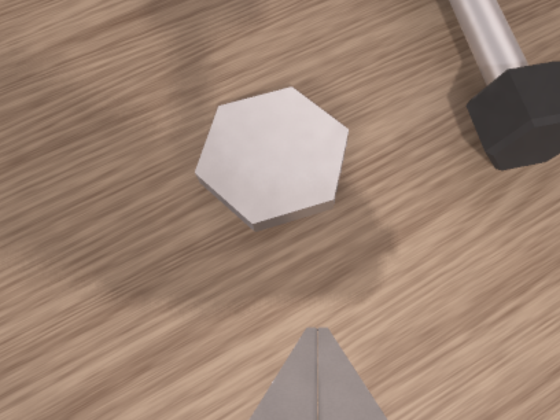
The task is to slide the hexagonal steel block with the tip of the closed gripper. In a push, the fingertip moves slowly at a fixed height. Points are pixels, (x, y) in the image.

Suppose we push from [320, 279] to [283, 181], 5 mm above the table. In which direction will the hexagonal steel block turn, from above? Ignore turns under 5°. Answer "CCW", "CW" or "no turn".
no turn
